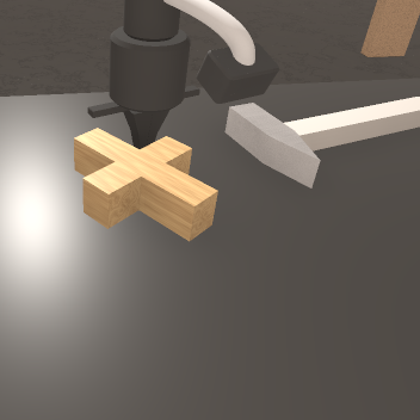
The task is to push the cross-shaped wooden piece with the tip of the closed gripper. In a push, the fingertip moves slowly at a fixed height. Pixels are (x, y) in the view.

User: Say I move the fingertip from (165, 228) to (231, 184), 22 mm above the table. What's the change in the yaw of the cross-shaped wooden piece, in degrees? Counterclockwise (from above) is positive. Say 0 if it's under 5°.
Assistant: 40
